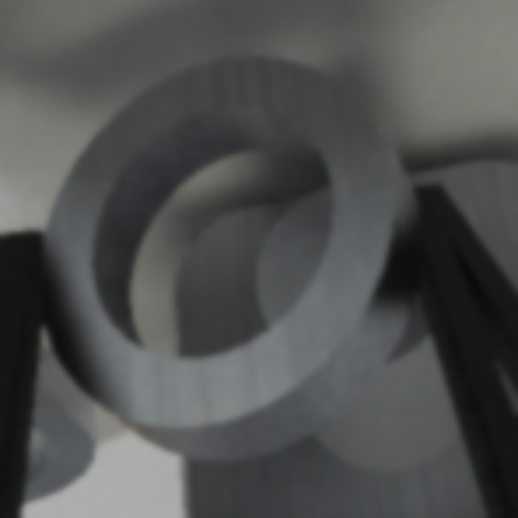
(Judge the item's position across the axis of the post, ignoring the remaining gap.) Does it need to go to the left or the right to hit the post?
right
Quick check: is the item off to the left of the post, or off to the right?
It's off to the left.
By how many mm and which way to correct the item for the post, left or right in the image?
8 mm right
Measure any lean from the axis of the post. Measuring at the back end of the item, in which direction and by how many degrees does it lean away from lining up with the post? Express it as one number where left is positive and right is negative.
+11.5°
